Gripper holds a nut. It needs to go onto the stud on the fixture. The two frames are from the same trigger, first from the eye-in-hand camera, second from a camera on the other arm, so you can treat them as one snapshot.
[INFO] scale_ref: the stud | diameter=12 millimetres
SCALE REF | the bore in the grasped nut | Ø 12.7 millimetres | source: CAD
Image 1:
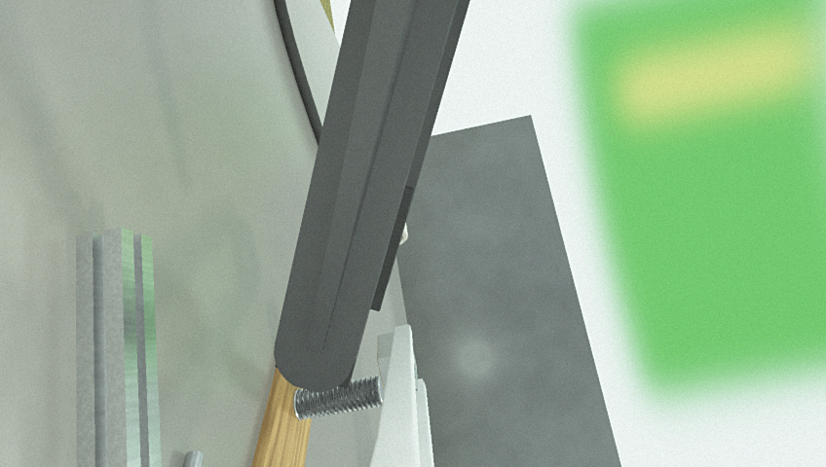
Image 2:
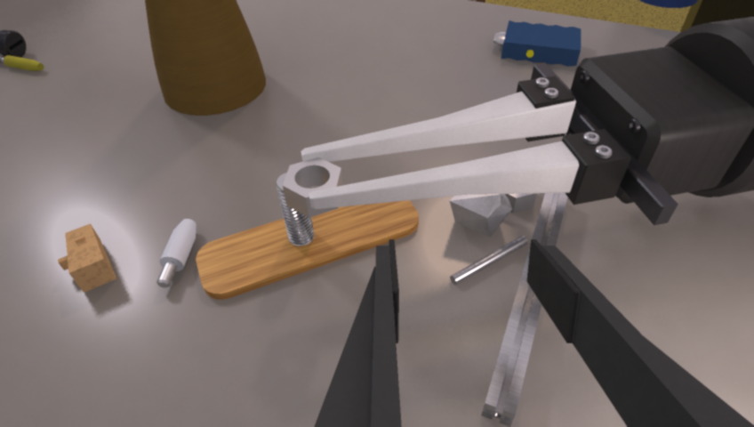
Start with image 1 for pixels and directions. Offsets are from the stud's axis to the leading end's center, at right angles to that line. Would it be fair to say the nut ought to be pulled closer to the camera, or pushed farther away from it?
pushed

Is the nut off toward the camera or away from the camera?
toward the camera

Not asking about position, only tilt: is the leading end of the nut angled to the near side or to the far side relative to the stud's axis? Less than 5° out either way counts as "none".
none
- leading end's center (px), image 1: (383, 365)
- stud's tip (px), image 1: (382, 390)
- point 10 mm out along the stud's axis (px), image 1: (408, 385)
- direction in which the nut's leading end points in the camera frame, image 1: [-0.98, 0.19, 0.08]
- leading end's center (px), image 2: (315, 197)
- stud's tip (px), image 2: (290, 180)
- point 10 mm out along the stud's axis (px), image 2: (286, 161)
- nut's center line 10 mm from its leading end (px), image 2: (312, 176)
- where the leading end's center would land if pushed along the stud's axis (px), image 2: (317, 206)
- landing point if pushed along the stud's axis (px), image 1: (370, 367)
